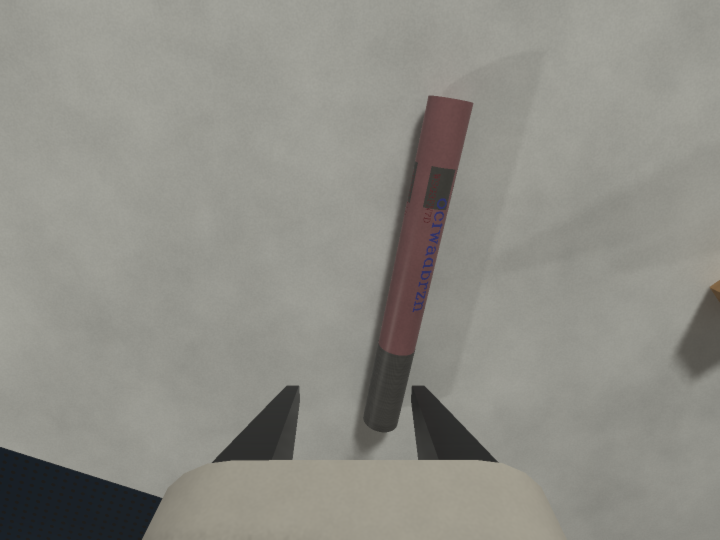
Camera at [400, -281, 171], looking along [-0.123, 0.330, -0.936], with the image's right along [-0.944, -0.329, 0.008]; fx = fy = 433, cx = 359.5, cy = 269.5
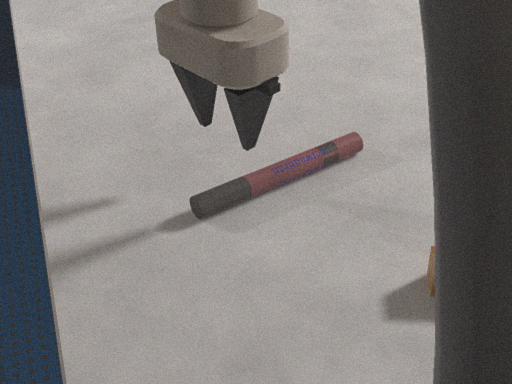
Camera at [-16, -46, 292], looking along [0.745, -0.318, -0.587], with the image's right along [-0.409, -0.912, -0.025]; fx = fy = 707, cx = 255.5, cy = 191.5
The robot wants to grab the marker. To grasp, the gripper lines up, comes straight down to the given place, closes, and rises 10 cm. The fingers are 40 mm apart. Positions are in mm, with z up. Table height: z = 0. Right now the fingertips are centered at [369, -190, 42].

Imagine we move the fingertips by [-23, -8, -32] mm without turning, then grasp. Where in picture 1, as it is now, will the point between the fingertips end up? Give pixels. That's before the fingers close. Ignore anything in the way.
[413, 345]

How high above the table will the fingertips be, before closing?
9 mm

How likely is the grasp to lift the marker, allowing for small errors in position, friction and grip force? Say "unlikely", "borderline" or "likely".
borderline
